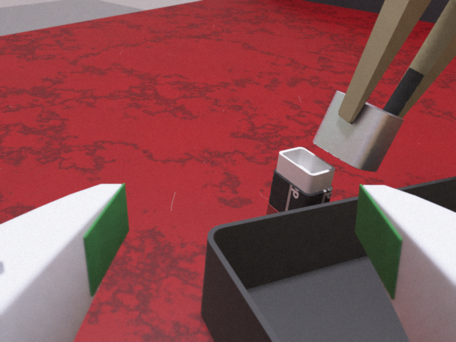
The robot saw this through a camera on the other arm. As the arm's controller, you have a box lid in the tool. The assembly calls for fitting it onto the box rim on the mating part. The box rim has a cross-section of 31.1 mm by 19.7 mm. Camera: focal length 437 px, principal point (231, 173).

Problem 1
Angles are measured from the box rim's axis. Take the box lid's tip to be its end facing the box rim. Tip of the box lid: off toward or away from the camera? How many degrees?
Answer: Toward, 15°
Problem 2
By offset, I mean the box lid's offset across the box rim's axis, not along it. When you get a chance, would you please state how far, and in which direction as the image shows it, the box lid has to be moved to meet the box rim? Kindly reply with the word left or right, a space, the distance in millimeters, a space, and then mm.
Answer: left 20 mm
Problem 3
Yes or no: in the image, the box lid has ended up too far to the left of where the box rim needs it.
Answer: No
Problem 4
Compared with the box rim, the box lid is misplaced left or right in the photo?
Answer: Right
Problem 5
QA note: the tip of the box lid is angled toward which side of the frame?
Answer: Left
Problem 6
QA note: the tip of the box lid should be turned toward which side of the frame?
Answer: Right
